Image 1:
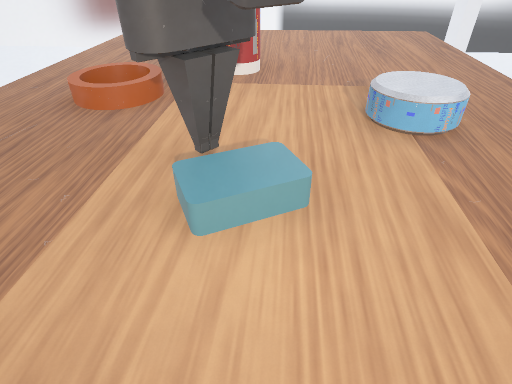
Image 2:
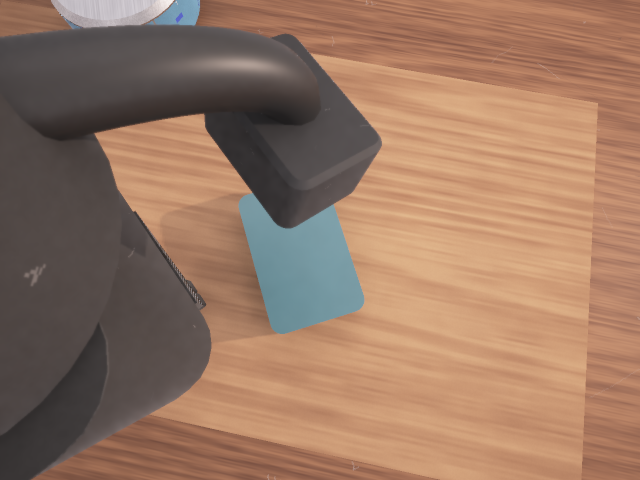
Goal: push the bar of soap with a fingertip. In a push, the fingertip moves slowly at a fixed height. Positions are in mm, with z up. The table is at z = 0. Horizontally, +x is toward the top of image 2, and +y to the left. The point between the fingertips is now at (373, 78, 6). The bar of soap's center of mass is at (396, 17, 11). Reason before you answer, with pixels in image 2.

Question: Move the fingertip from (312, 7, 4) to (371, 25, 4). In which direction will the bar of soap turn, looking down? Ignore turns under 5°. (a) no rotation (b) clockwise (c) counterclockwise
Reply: Center of mass: (300, 254)
Path: (318, 412) to (286, 300)
Looking along the push, its line passes 15 mm left of the center of mass.
Pushing on the left turns it clockwise.
Answer: b
